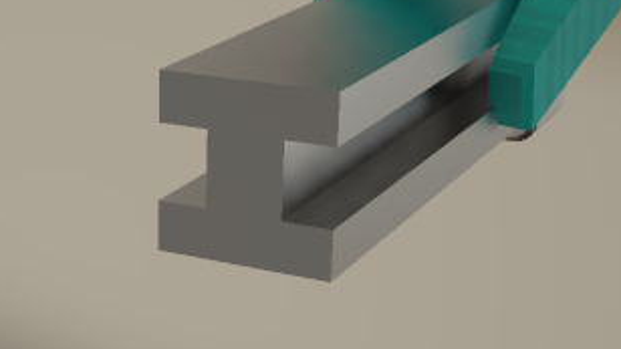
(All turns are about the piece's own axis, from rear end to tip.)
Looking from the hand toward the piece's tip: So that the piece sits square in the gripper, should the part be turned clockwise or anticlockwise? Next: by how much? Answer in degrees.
Anticlockwise, 6°

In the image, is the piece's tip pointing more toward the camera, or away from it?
Toward

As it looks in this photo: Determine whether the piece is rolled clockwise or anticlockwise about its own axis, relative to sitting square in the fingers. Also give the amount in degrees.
Anticlockwise, 6°

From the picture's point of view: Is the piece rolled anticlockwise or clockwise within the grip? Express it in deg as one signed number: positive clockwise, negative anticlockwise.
-6
